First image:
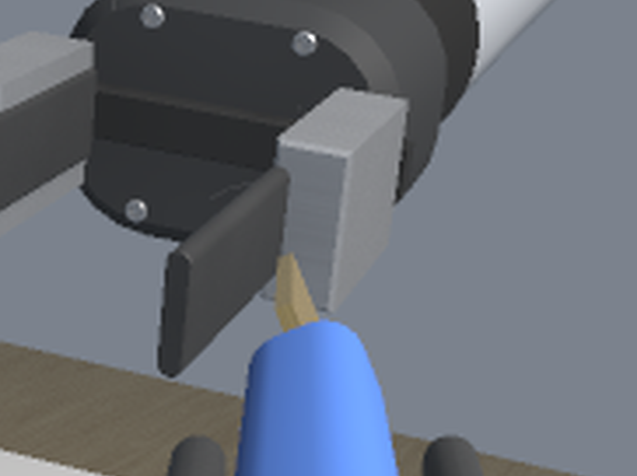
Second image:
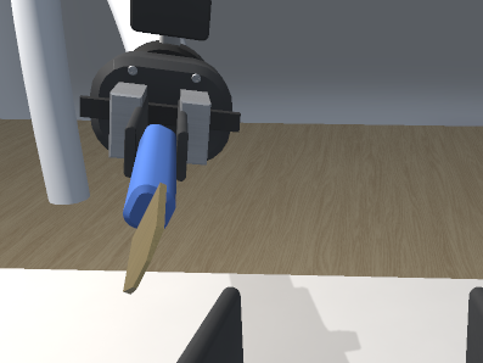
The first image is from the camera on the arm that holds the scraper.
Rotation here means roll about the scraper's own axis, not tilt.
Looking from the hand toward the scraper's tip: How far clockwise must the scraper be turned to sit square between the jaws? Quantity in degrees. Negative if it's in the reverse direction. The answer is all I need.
22
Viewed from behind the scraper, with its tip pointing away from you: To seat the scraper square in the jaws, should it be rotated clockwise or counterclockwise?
Clockwise
